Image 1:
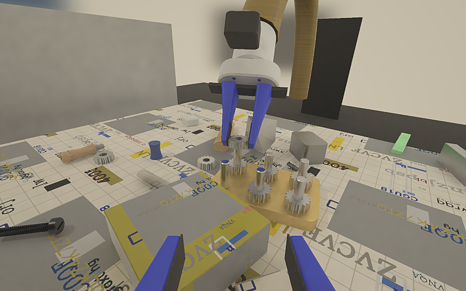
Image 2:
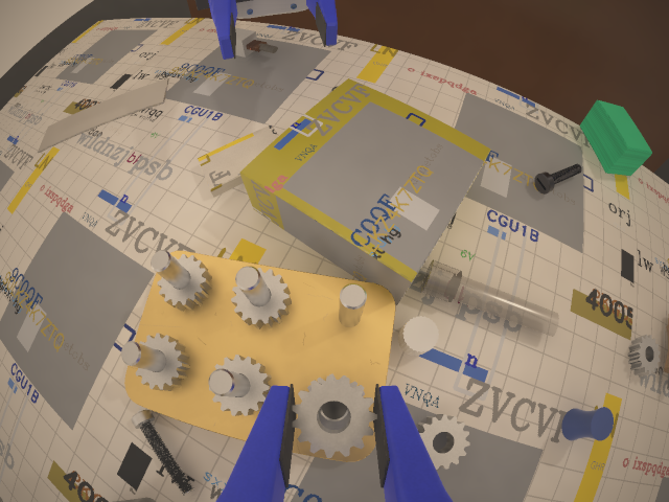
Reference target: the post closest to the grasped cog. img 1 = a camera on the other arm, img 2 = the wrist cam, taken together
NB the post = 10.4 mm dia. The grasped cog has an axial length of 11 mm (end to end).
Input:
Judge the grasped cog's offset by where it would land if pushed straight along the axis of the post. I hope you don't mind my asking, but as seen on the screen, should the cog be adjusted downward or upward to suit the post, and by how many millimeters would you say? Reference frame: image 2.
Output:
Upward, 3 mm
